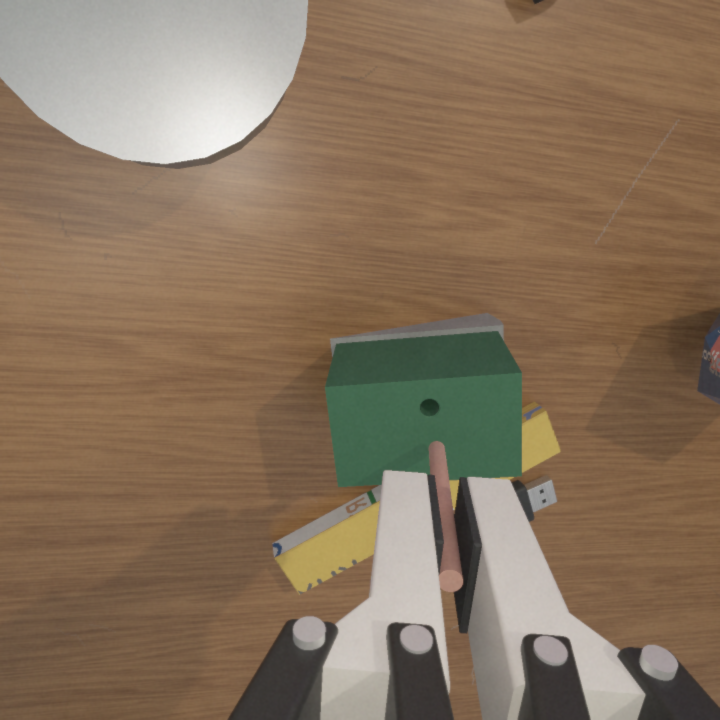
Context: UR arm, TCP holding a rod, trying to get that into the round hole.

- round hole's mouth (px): x=429, y=408
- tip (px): x=436, y=448
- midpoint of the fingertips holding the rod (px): x=441, y=516
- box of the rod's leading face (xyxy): [428, 441, 444, 456]
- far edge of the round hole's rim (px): x=430, y=416
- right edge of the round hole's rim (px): x=439, y=406
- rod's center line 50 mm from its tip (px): x=446, y=540
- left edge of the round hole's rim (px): x=420, y=409
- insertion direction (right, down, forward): [0.05, -0.36, 0.93]
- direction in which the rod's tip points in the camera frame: [0.09, -0.24, 0.97]
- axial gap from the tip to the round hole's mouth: 5 mm
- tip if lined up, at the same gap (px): x=430, y=415
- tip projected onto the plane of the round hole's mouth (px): x=435, y=441

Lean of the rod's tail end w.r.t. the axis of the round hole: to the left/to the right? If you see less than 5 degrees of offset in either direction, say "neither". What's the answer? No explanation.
neither

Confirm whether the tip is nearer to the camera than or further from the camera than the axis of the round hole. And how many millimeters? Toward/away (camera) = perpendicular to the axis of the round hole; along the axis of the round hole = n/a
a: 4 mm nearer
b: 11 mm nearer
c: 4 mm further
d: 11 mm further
d

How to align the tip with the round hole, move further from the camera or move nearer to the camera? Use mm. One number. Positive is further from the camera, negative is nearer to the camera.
-11

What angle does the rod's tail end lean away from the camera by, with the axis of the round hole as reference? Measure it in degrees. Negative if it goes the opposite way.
-7

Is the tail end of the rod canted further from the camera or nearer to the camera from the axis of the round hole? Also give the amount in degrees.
nearer, 7 degrees
